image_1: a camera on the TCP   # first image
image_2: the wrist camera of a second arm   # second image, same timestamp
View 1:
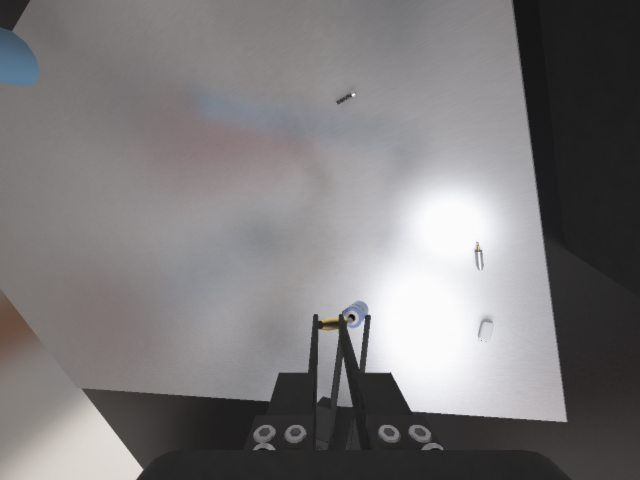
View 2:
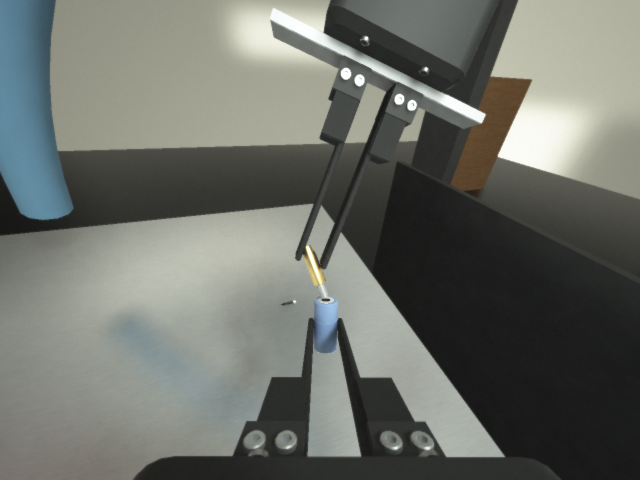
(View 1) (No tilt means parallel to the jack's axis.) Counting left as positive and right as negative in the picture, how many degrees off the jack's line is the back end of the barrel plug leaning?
20°
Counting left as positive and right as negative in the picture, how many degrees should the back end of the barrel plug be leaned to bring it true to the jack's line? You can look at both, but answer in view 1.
-20°
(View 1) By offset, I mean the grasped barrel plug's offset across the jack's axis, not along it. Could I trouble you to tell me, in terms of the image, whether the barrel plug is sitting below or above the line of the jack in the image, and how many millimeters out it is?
Below, 2.0 mm
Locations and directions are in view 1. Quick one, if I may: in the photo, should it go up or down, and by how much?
Up, 2.0 mm
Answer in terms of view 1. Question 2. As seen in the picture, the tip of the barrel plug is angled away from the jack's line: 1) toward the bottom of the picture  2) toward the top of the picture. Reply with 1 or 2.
1
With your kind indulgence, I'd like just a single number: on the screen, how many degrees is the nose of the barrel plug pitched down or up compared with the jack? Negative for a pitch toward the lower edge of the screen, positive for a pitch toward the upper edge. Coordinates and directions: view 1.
-6°
